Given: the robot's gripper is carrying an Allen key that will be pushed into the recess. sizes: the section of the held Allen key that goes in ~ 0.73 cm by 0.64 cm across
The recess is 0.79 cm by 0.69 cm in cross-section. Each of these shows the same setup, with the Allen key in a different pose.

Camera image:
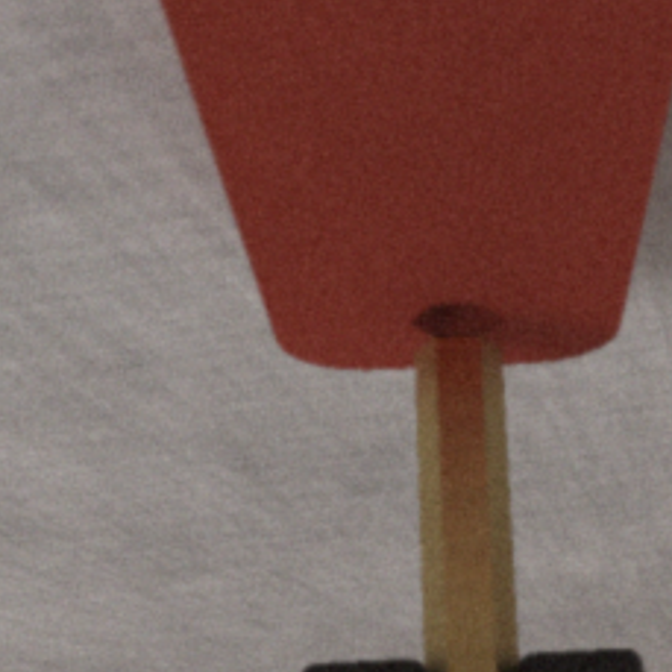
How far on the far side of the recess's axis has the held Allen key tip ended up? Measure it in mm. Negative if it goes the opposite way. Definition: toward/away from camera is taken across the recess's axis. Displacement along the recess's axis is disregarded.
0.0
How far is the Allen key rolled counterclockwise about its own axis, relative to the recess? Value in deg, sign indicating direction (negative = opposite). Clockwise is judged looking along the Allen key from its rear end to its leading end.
0
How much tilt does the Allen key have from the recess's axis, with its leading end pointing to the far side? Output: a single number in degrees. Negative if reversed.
0
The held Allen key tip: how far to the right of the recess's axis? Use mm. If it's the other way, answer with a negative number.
0.0
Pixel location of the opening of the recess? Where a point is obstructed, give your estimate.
[457, 321]

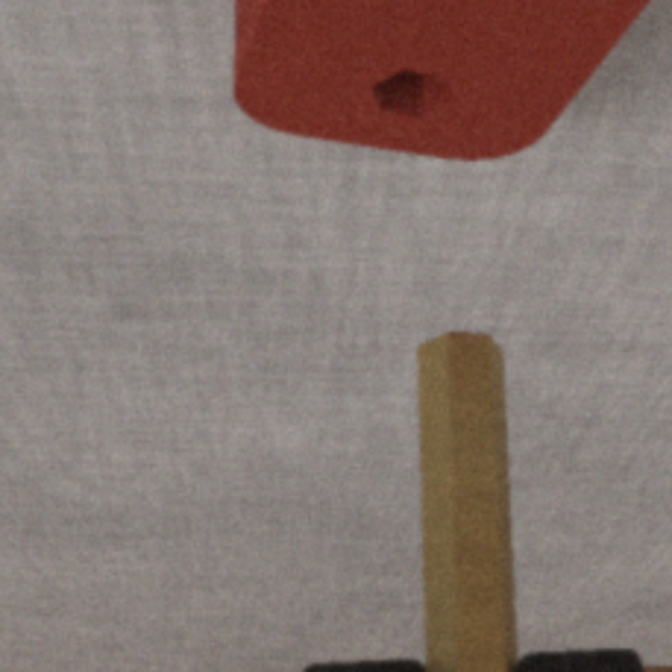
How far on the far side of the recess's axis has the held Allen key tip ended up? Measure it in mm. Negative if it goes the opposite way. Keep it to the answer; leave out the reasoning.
-2.0
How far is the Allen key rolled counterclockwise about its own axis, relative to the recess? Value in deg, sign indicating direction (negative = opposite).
7
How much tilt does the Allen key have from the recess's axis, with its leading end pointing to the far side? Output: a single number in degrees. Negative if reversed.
0
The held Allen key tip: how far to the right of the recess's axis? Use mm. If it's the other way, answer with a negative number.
3.3
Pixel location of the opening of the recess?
[413, 94]

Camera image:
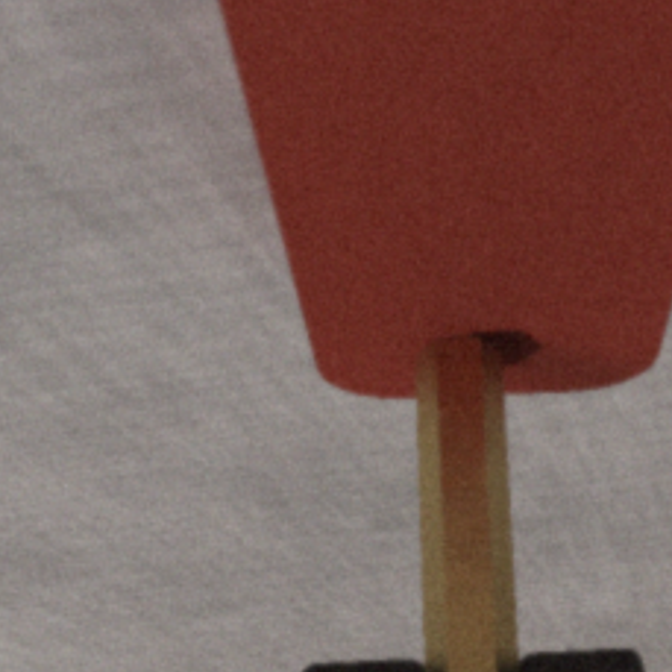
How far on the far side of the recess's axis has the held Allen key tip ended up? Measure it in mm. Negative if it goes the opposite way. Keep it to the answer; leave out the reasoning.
-0.3
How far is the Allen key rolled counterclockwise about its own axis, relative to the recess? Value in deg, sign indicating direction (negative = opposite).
0
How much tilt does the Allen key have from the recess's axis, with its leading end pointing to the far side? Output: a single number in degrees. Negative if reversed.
0
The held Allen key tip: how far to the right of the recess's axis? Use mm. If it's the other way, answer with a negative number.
-3.3
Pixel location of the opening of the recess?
[497, 348]

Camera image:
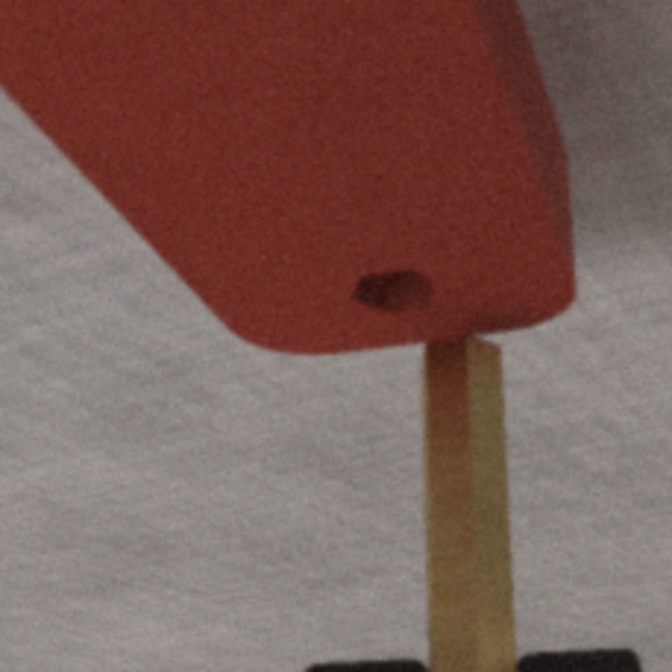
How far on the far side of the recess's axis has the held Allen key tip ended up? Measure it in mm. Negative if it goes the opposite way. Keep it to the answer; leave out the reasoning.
6.3
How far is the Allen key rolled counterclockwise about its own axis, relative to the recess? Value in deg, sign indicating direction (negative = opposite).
9
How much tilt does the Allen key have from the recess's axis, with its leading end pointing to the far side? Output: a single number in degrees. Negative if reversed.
0
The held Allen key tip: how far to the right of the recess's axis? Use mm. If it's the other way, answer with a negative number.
4.9
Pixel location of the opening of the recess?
[398, 292]

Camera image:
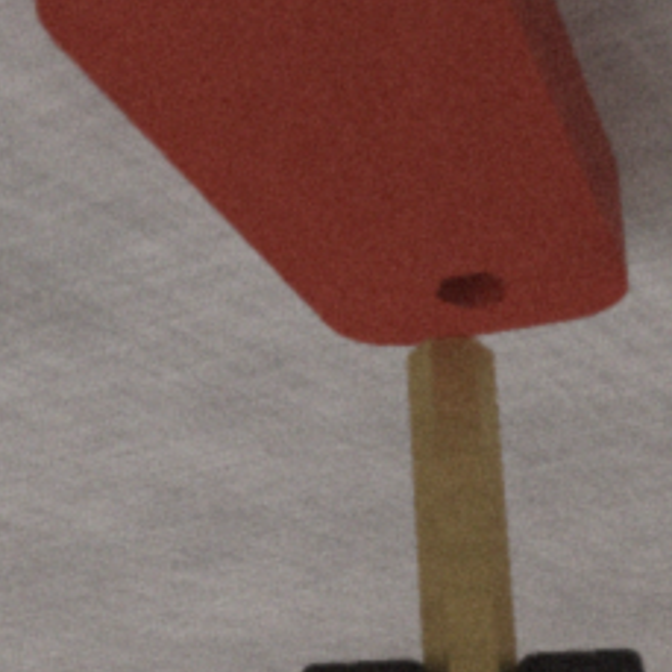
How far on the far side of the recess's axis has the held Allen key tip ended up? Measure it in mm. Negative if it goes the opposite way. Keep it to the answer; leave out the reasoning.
-10.5
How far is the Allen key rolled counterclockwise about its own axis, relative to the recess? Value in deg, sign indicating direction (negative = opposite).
-19
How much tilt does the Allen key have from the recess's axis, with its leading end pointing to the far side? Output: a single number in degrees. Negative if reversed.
1
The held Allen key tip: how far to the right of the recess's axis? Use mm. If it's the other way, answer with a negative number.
-2.4
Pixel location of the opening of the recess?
[474, 290]
